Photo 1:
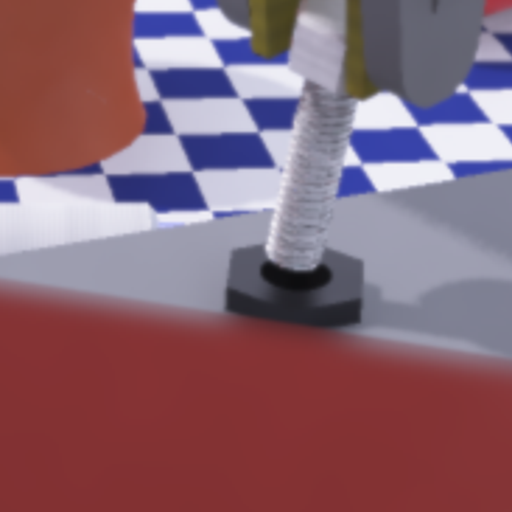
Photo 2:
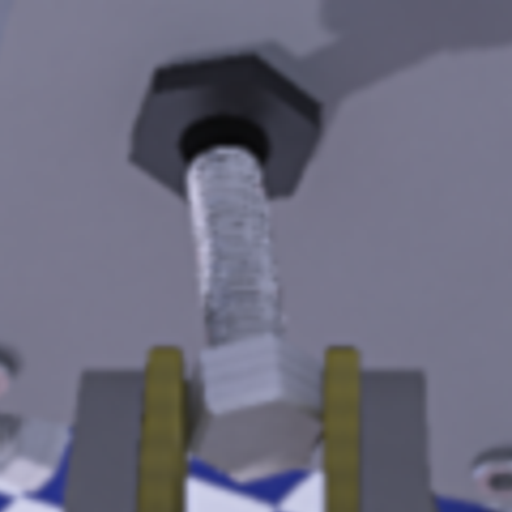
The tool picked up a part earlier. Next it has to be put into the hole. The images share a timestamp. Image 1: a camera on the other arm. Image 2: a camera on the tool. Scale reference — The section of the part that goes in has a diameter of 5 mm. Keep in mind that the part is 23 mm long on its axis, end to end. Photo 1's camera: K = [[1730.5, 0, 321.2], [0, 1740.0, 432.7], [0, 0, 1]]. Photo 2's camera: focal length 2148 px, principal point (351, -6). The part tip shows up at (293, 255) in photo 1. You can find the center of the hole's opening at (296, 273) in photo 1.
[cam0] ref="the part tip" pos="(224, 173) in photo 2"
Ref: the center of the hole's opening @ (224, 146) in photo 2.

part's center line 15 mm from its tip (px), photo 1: (328, 101)
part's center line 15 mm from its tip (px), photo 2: (246, 342)
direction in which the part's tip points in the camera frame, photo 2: [-0.14, -0.64, 0.75]
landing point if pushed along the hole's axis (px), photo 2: (225, 152)
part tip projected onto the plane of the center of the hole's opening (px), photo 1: (291, 275)
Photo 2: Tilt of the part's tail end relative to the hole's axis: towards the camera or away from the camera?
towards
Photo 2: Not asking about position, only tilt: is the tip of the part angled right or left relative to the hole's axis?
left
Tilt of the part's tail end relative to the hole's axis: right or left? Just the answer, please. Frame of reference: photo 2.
right
